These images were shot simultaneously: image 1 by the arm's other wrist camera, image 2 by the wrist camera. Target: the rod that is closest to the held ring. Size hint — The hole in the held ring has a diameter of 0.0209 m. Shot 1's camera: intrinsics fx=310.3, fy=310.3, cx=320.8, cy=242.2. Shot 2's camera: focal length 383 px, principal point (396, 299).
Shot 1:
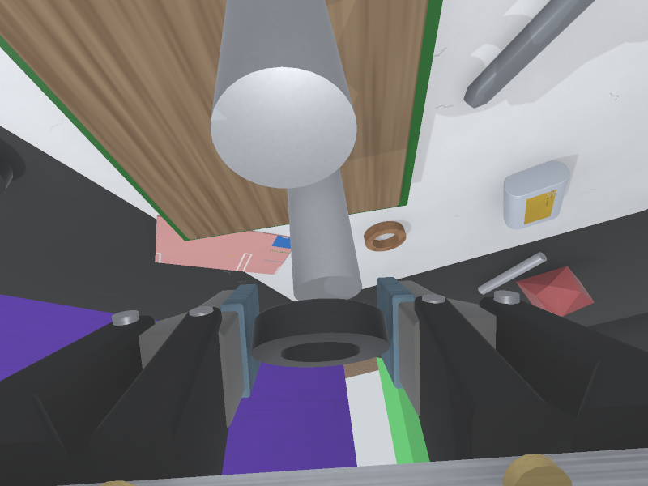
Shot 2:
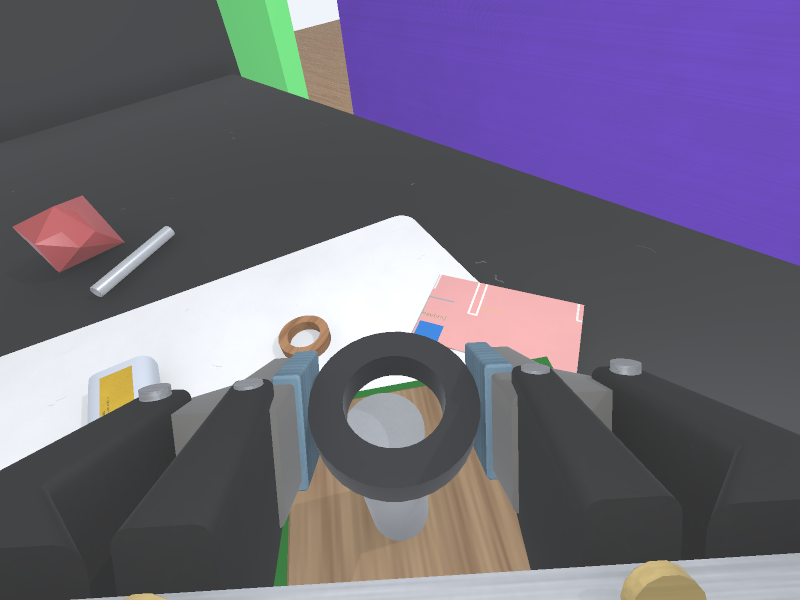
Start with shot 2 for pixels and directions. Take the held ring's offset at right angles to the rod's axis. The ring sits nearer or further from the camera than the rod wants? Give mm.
Nearer, 2 mm.

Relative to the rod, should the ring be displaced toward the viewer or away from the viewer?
Away from the viewer

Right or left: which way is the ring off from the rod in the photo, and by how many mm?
Right, 3 mm

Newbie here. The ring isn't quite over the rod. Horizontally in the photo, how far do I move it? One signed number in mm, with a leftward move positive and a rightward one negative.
+3 mm

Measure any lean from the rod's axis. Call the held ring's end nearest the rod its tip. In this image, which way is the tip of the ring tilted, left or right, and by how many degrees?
Left, 3 degrees

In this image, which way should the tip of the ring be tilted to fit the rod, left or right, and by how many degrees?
Right, 3 degrees

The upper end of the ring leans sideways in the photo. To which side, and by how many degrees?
Right, 3°
